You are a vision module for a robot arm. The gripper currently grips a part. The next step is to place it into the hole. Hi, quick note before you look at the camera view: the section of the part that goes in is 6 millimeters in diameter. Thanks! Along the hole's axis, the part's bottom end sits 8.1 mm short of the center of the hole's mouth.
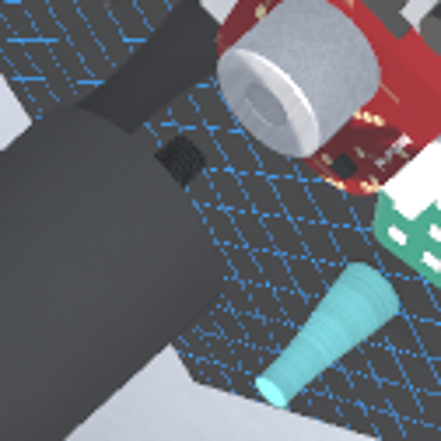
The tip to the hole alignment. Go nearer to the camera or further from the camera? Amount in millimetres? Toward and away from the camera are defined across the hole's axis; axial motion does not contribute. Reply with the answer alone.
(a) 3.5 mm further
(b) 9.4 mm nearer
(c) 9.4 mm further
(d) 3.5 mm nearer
b
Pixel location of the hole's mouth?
(266,105)
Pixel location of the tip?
(191,151)
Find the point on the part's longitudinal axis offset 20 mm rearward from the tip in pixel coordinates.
(88,244)
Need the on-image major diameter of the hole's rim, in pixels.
54
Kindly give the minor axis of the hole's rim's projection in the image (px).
26
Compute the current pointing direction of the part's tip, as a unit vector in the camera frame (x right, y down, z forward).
[0.73, -0.65, 0.22]
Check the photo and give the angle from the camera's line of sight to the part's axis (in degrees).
64
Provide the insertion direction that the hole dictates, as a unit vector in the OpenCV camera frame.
[0.73, -0.65, 0.22]
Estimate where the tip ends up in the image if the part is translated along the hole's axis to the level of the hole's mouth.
(230,115)
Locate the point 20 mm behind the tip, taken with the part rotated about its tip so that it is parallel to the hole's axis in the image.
(88,244)
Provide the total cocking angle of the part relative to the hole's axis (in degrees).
0
